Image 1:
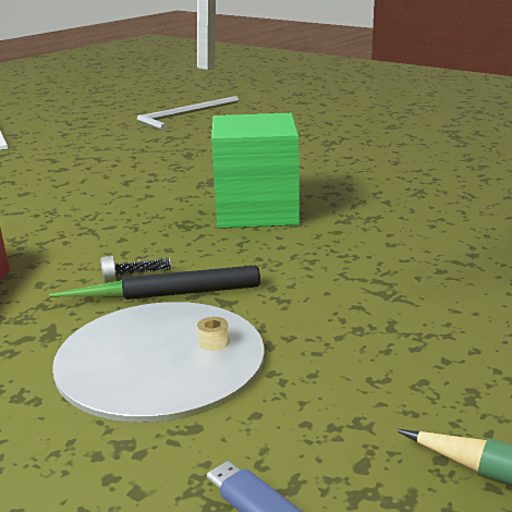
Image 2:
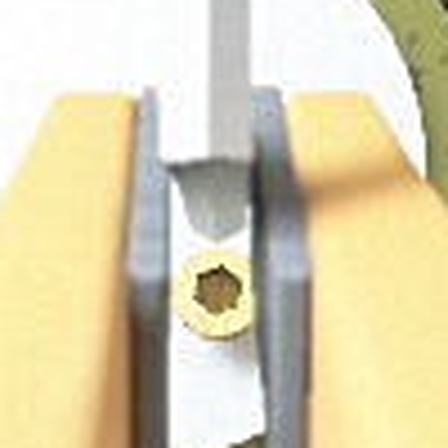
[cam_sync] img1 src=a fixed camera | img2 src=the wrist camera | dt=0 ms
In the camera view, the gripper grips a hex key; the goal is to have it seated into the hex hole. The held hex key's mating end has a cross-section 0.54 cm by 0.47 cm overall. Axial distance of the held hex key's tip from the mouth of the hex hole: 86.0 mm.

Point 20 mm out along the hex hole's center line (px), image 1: (208, 272)
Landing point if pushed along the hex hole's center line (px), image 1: (222, 326)
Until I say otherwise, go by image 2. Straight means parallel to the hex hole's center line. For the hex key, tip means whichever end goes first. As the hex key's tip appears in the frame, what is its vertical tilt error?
Tip tilted up
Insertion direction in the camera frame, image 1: [0.02, 0.86, 0.51]
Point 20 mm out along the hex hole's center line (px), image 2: (219, 268)
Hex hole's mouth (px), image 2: (218, 290)
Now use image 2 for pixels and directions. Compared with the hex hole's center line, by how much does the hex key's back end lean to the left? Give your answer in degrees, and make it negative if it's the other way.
1
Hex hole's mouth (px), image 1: (212, 324)
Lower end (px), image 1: (205, 67)
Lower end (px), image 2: (218, 214)
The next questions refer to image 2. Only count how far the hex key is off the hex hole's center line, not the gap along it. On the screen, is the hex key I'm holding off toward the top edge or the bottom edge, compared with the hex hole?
bottom
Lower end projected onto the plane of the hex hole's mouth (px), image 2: (212, 322)
